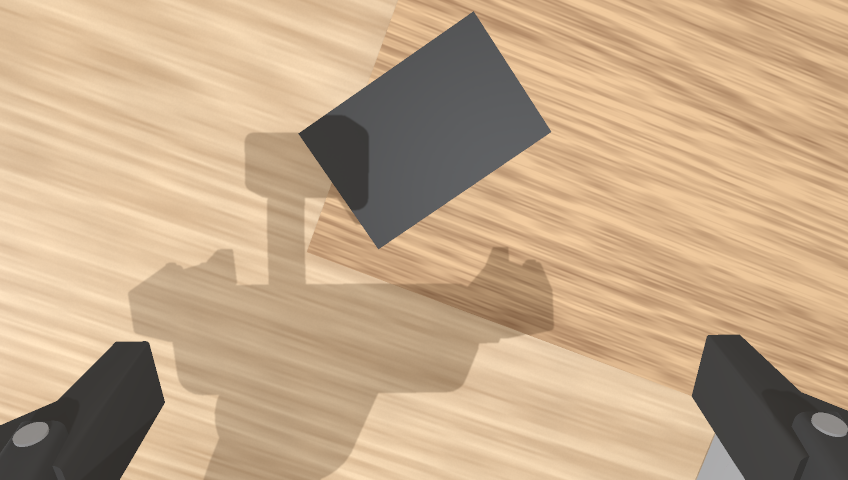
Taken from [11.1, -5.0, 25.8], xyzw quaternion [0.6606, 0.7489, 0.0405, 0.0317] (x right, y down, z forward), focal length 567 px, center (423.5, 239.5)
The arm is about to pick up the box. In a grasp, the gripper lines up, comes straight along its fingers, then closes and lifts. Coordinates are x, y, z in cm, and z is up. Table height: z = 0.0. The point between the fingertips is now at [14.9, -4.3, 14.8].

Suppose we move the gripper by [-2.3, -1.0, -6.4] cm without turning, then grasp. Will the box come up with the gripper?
No.

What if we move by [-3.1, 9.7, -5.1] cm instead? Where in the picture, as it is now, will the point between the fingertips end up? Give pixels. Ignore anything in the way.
[774, 247]

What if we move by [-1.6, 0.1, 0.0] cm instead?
[444, 291]
